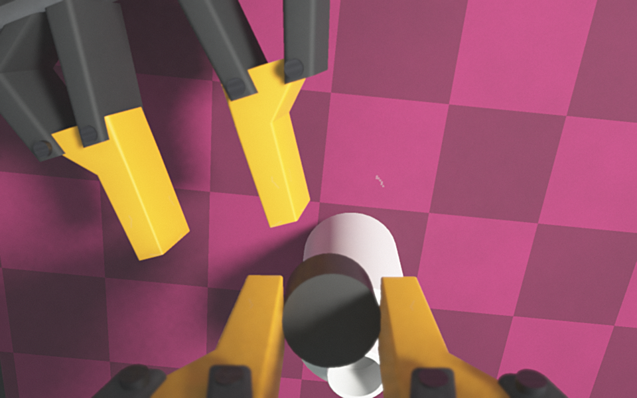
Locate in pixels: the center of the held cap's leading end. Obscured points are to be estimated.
[329, 295]
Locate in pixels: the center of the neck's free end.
[357, 376]
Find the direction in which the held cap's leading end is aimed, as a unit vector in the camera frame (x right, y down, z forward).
[-0.02, -0.18, 0.98]
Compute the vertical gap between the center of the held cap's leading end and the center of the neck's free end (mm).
13.5
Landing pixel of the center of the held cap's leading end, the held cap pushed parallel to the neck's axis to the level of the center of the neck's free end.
[329, 268]
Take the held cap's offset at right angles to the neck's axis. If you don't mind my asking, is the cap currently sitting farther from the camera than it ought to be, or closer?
closer
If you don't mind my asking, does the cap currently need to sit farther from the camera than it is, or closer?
farther
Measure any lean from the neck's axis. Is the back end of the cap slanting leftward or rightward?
It slants rightward.
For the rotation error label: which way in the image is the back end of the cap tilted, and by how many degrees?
Right, 3°
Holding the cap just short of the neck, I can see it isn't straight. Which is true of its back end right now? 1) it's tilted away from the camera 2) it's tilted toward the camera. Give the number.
2
